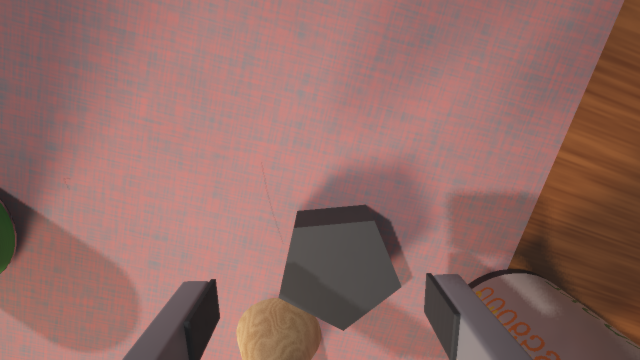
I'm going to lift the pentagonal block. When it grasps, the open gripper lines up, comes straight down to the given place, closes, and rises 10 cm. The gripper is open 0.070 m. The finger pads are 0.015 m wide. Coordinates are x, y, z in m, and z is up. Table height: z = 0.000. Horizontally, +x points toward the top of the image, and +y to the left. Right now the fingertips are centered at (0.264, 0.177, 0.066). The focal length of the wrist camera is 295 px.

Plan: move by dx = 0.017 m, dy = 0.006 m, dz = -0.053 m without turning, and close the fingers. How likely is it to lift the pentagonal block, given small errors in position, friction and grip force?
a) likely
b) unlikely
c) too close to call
b
